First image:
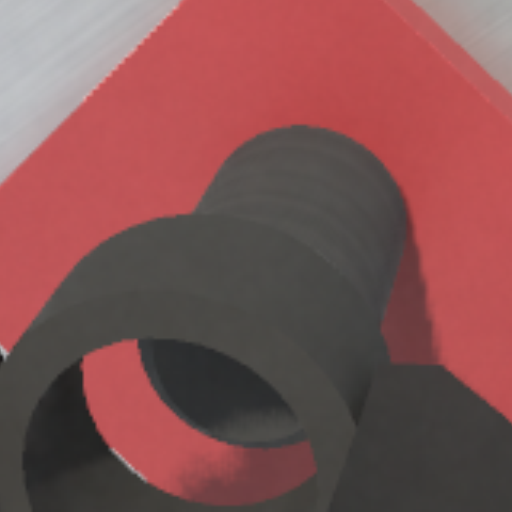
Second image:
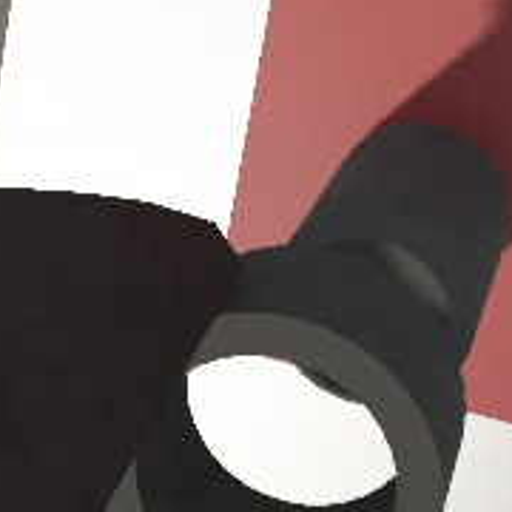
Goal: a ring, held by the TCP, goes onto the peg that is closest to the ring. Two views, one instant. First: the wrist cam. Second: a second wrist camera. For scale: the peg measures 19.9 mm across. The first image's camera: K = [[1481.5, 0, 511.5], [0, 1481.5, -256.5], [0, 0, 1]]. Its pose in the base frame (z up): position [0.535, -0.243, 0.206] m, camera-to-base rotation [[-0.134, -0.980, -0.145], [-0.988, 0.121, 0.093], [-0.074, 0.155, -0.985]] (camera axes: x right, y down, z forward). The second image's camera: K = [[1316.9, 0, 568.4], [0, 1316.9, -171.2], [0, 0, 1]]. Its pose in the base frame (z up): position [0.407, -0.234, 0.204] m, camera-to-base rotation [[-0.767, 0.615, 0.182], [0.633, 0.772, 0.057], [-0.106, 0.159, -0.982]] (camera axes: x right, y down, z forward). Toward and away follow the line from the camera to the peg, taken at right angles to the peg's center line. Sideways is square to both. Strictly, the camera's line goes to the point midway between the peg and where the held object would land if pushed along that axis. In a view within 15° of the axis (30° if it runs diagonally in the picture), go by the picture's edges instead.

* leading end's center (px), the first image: [215, 382]
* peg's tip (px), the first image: [247, 353]
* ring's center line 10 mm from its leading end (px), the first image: [173, 467]
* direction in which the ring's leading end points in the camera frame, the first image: [0.09, -0.17, 0.98]
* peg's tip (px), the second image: [366, 319]
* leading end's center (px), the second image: [305, 395]
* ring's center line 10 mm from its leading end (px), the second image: [269, 470]
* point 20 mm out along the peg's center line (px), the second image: [299, 456]
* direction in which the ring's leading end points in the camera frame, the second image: [0.09, -0.17, 0.98]
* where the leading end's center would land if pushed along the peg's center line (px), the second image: [336, 335]
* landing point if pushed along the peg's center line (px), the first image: [246, 315]
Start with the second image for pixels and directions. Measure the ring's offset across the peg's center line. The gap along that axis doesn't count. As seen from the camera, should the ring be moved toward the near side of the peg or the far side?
near
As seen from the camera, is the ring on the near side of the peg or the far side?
far
